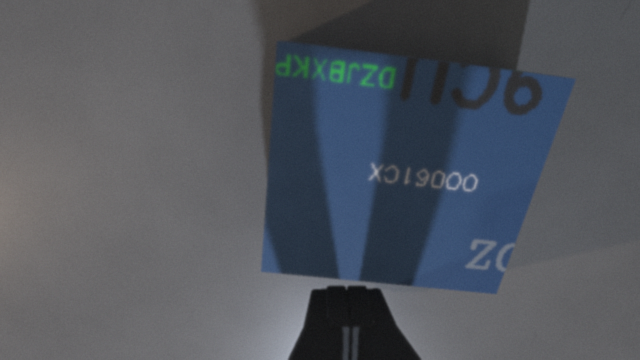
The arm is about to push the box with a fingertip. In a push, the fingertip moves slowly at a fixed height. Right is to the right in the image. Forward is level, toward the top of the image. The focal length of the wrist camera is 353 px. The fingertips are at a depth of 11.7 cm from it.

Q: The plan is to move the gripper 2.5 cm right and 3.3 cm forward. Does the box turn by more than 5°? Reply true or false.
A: true

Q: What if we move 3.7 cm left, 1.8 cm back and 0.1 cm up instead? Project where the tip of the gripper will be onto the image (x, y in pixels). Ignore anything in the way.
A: (238, 356)
